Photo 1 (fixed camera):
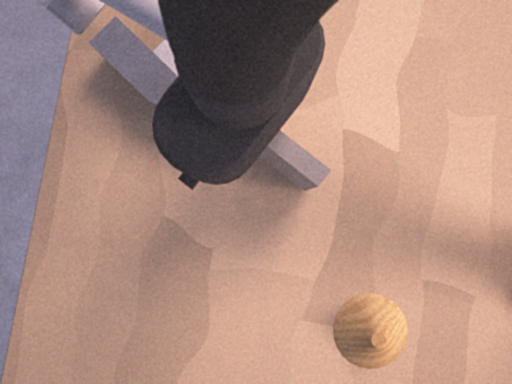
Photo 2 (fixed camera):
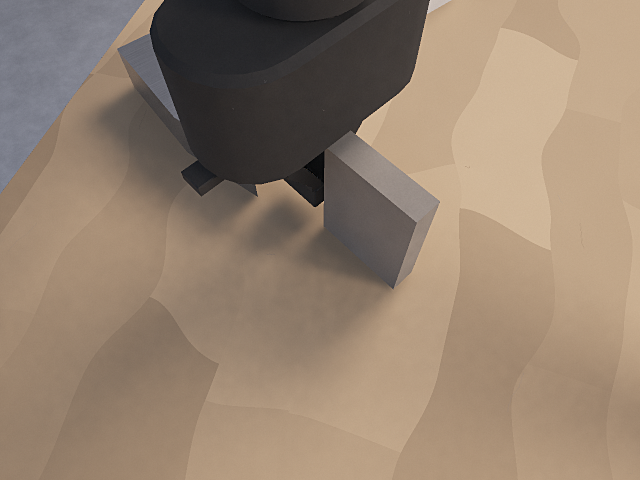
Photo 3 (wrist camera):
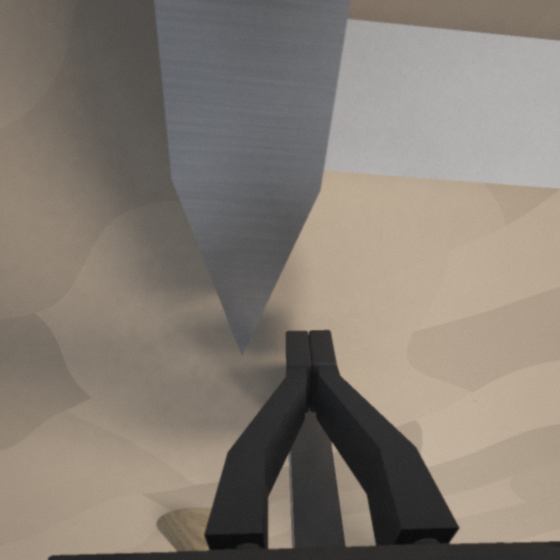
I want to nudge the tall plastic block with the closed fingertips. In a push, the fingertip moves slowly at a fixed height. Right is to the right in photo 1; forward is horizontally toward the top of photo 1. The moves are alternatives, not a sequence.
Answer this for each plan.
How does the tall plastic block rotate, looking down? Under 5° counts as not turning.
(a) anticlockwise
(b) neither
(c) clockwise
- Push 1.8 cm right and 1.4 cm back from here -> b
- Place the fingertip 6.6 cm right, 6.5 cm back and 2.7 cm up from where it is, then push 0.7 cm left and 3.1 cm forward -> a
